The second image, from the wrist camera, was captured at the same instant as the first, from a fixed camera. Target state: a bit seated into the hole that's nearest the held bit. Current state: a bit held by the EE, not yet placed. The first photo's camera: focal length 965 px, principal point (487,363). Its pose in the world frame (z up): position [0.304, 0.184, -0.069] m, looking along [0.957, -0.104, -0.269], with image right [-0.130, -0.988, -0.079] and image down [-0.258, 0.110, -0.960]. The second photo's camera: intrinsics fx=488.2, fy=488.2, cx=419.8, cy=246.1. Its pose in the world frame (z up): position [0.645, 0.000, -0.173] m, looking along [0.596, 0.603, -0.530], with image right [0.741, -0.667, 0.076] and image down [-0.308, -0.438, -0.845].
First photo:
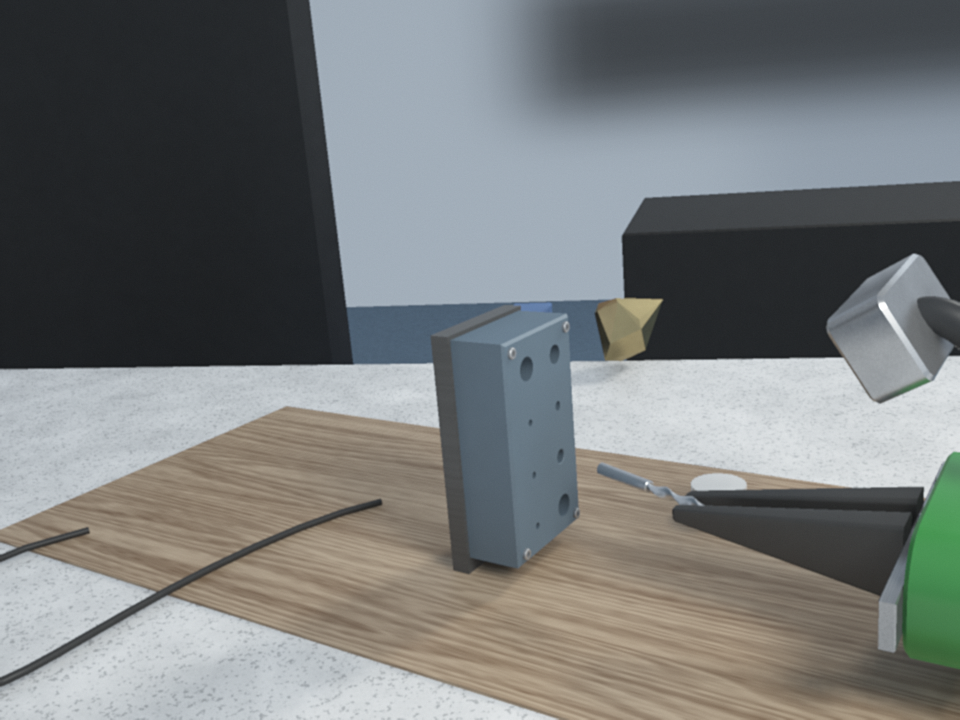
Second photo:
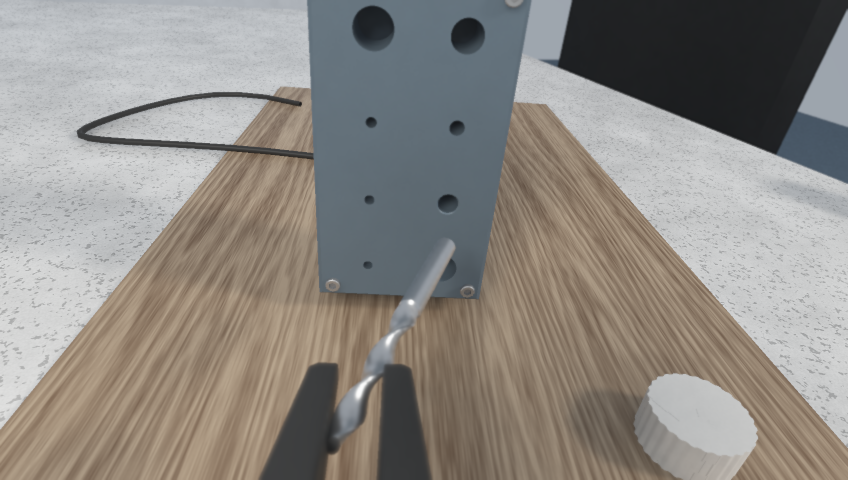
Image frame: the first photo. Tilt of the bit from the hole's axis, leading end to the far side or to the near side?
far side

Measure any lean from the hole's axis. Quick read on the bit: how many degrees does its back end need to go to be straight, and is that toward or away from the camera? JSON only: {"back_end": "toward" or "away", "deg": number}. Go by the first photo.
{"back_end": "away", "deg": 18}

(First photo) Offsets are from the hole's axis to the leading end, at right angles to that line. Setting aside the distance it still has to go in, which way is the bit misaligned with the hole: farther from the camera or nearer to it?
Nearer

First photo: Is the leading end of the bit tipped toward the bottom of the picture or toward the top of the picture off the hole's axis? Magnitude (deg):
up, 9 degrees

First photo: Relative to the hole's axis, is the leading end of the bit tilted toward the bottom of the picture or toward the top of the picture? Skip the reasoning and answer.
up
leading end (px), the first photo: (600,468)
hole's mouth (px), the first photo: (560,456)
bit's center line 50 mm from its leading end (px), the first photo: (676,497)
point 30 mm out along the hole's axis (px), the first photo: (614,464)
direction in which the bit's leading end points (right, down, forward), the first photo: [-0.60, -0.18, 0.78]
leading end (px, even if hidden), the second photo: (446,245)
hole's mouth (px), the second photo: (448,204)
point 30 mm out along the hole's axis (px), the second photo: (455,251)
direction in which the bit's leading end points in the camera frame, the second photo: [0.32, -0.49, 0.81]
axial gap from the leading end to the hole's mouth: 23 mm
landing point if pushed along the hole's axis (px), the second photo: (441,209)
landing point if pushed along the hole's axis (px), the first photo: (559,461)

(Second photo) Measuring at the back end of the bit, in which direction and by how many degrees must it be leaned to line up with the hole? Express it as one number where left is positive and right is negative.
-20°
